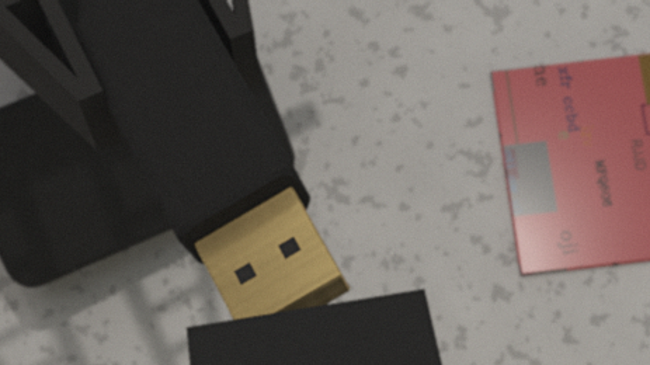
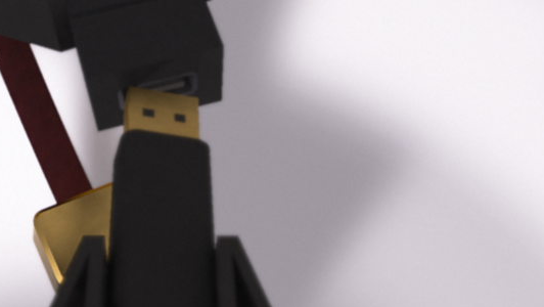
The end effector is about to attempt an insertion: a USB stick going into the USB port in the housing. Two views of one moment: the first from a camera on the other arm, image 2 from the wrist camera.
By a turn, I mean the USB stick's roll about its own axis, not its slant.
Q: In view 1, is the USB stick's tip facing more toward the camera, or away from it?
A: Toward
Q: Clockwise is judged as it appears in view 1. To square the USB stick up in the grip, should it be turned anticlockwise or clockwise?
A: Clockwise
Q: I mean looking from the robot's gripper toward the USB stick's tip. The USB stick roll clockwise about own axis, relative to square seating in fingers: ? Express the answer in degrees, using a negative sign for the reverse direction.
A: 13
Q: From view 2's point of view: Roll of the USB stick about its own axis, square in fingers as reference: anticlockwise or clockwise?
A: Clockwise
